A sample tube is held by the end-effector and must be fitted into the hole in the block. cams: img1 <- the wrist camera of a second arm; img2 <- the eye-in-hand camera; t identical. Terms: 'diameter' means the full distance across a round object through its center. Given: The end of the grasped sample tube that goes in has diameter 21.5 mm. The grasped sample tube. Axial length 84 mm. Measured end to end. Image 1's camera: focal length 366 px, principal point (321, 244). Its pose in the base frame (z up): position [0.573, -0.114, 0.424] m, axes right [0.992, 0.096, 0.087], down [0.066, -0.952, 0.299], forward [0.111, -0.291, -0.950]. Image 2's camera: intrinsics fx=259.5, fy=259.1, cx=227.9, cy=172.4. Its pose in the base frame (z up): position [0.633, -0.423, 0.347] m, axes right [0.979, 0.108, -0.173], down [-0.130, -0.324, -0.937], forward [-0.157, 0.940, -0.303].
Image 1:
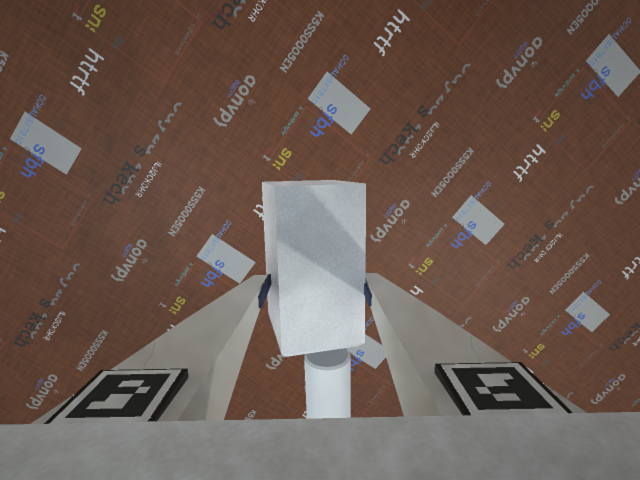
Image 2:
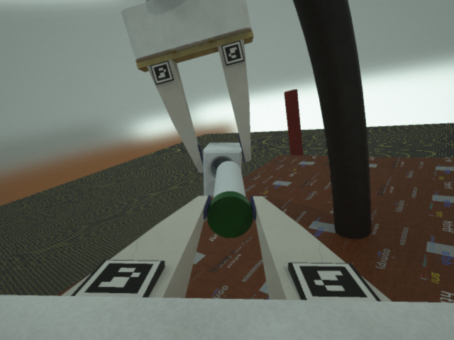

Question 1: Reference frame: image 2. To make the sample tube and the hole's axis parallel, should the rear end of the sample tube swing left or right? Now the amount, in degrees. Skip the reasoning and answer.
Left, 2°

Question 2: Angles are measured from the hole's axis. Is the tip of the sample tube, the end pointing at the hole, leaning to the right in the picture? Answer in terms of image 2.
No

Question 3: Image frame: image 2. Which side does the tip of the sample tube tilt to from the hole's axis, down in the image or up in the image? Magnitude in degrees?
Up, 5°
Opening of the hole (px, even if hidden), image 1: (314, 334)
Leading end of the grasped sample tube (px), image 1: (327, 354)
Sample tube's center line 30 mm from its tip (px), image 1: (328, 407)
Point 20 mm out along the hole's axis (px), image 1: (315, 374)
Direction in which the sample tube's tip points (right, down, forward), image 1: [-0.02, -0.95, -0.30]
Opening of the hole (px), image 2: (222, 170)
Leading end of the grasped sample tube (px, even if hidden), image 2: (228, 172)
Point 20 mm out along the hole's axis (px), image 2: (221, 174)
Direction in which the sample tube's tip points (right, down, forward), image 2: [-0.01, -0.30, 0.95]
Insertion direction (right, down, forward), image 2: [0.02, -0.22, 0.98]
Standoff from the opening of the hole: 10 mm
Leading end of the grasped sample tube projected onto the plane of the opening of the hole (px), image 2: (229, 170)
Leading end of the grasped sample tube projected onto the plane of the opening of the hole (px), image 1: (327, 333)
